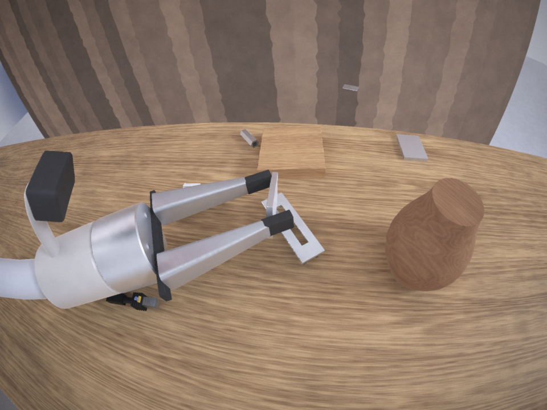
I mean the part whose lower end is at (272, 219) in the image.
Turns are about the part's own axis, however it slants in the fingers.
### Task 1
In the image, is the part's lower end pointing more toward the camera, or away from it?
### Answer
away
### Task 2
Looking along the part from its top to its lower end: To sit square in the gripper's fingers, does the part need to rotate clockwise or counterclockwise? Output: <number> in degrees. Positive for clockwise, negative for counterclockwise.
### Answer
-25
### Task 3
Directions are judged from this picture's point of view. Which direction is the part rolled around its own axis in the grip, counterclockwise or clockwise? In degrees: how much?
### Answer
clockwise, 25°
